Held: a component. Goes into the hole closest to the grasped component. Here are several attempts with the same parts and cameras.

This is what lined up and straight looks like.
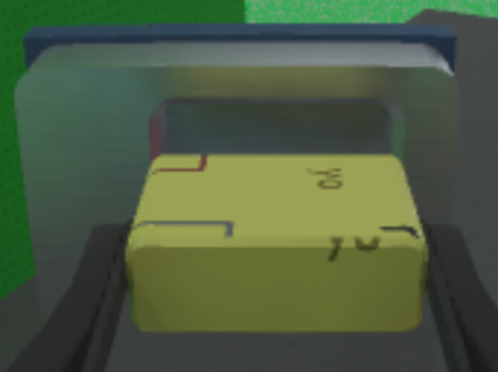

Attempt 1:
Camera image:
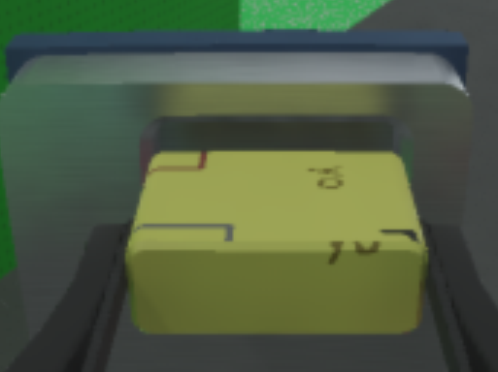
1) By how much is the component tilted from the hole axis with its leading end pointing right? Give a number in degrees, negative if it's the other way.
0
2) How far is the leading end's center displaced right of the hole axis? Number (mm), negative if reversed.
0.0
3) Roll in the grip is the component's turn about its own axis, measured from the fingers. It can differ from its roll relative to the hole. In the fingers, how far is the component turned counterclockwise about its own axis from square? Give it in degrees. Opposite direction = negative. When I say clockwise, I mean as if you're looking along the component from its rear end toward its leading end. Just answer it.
0
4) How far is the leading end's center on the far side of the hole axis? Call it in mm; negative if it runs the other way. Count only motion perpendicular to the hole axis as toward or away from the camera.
0.0
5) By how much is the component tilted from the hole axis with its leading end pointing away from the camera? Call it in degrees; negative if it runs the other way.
0

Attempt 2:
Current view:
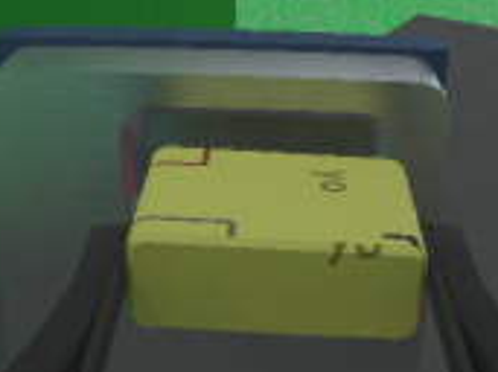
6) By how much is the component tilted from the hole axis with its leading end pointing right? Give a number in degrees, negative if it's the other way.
0
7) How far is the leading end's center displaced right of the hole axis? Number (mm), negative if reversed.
3.9
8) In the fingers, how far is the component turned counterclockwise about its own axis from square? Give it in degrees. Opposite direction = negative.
-3
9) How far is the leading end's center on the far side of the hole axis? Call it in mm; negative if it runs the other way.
0.6
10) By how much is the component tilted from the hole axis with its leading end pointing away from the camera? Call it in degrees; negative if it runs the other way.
-1

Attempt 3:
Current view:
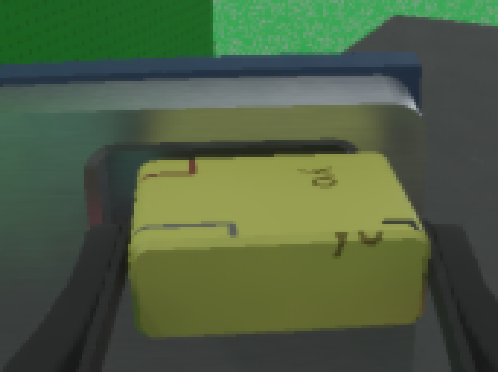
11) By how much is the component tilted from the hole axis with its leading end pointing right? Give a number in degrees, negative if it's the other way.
-3
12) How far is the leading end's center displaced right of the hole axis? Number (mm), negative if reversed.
6.4
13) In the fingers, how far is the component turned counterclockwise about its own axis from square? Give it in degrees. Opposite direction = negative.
0
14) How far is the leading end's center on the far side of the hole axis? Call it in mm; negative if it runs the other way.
-1.0
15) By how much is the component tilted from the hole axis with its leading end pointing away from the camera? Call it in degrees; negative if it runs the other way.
1

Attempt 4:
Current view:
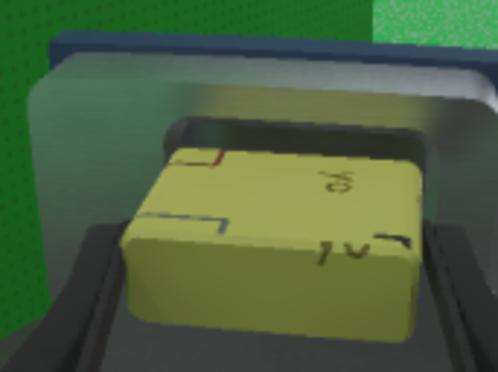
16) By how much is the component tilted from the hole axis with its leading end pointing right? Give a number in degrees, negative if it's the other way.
-1
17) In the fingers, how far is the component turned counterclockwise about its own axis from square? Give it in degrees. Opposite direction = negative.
0
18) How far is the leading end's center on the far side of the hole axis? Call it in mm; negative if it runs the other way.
0.6
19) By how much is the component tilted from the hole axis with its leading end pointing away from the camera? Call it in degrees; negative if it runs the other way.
0

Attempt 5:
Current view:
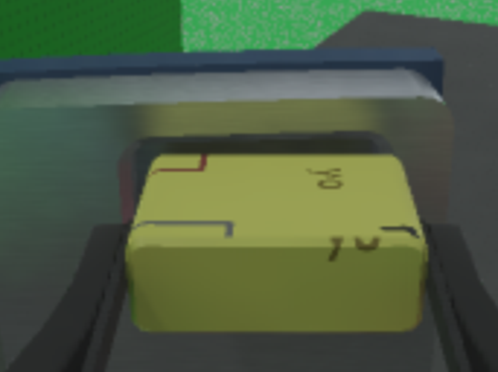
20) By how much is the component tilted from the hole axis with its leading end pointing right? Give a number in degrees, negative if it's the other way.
4
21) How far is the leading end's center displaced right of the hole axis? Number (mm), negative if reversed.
3.0
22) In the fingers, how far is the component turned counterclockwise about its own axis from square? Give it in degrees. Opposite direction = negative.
0
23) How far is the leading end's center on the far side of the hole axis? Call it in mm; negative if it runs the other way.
-0.9
